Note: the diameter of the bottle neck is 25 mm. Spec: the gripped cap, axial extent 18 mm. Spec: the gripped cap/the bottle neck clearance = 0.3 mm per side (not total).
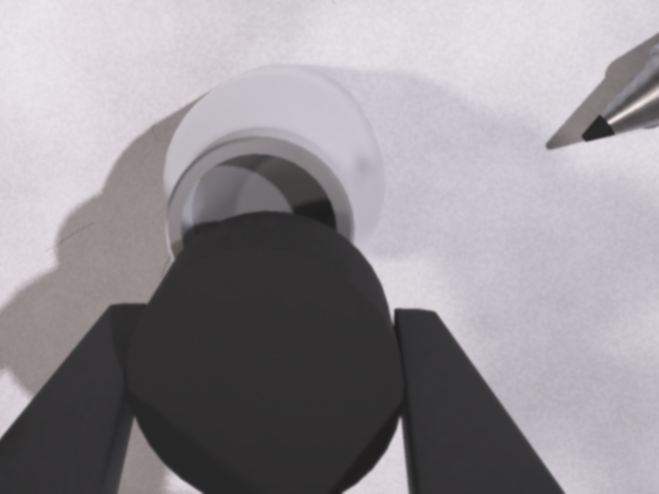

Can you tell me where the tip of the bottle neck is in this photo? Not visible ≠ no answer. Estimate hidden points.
(257, 230)
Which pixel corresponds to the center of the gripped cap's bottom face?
(271, 323)
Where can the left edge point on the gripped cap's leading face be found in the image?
(159, 295)
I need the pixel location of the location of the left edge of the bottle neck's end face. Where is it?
(169, 209)
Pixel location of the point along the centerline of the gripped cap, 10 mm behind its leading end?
(266, 354)
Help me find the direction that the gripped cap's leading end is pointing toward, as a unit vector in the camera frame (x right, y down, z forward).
[0.17, -0.14, 0.98]
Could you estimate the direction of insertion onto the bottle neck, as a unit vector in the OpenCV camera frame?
[0.17, -0.14, 0.98]
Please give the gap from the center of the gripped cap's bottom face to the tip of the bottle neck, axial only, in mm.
2.8
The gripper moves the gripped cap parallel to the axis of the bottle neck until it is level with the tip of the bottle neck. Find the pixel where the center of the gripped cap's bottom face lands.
(272, 315)
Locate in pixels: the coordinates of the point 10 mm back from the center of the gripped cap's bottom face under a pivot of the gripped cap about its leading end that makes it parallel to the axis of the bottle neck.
(266, 354)
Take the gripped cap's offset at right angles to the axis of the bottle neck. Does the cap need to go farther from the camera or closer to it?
Closer to the camera, by 10.9 mm.
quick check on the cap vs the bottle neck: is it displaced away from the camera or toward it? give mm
away from the camera, 10.9 mm
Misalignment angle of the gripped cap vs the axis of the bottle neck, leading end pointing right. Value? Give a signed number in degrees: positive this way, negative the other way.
0
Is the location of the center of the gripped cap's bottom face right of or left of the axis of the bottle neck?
right
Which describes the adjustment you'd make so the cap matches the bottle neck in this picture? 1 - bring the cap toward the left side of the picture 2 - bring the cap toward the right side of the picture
1
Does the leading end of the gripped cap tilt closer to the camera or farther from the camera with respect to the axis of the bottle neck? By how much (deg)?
0°
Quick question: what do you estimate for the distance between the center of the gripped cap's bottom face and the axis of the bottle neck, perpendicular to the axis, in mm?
11.7
